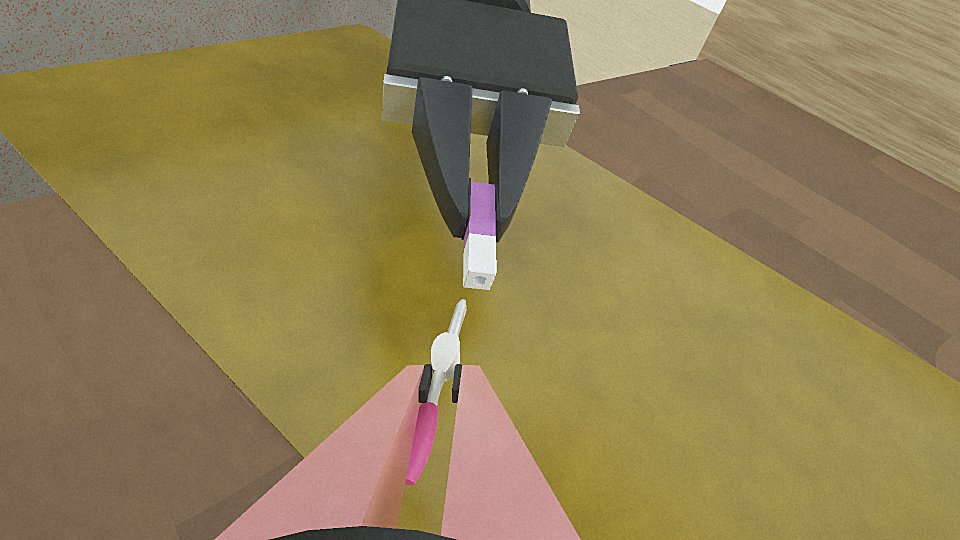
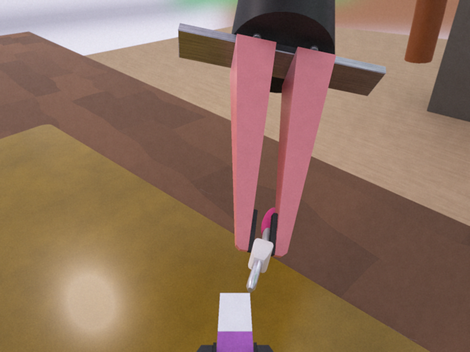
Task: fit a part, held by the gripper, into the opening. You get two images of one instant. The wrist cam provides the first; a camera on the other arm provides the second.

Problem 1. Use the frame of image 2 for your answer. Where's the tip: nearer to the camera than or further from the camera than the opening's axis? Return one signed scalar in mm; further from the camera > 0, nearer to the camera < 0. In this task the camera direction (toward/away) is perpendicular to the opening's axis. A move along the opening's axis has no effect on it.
1
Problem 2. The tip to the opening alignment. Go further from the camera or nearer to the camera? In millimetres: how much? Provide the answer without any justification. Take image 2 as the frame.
1 mm nearer
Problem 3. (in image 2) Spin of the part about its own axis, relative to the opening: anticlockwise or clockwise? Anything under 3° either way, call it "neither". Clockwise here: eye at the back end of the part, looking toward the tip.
Anticlockwise
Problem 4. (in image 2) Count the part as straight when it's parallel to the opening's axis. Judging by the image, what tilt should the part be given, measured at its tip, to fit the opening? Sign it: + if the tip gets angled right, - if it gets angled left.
14°
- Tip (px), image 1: (463, 301)
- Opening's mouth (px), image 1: (479, 280)
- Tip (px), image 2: (249, 290)
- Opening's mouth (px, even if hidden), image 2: (234, 305)
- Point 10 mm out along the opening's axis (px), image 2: (234, 286)
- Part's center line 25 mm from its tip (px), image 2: (261, 252)
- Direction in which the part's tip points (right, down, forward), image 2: [-0.25, 0.36, -0.90]
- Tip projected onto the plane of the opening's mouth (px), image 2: (251, 307)
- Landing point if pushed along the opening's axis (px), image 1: (463, 280)
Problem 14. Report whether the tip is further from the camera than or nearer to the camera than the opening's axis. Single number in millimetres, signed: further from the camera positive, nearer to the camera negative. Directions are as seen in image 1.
0
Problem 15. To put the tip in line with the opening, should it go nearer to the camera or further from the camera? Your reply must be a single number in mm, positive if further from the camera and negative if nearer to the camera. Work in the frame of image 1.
0
